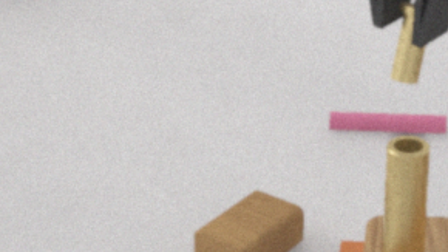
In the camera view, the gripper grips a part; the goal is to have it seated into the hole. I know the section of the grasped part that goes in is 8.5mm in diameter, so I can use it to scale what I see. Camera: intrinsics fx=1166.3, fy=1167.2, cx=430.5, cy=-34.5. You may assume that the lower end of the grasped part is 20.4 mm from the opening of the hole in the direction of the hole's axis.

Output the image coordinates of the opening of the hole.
(408, 145)
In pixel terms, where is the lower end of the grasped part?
(404, 80)
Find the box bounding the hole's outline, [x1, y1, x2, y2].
[393, 138, 423, 153]
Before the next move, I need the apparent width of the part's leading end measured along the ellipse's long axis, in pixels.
29 px
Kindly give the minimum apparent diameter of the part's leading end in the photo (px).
6 px
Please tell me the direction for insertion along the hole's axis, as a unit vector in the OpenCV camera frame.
[-0.05, 0.94, 0.34]
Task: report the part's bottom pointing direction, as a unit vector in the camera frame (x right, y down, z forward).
[-0.21, 0.97, 0.10]
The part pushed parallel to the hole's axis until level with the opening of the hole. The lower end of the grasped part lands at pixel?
(401, 141)
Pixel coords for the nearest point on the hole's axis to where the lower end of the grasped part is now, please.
(411, 84)
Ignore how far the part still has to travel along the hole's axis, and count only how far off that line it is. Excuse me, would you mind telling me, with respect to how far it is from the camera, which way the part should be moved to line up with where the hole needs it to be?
Nearer the camera
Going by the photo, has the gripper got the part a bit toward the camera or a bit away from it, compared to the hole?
A bit away from the camera, 2.4 mm.
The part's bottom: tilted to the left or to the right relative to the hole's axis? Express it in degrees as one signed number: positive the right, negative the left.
-9
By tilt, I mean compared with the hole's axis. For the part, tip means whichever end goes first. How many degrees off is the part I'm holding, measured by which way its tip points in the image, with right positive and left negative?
-9°
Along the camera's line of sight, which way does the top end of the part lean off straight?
Away from the camera
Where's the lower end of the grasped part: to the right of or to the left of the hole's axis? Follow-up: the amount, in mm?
Left, 2.3 mm
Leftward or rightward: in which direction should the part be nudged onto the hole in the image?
Rightward
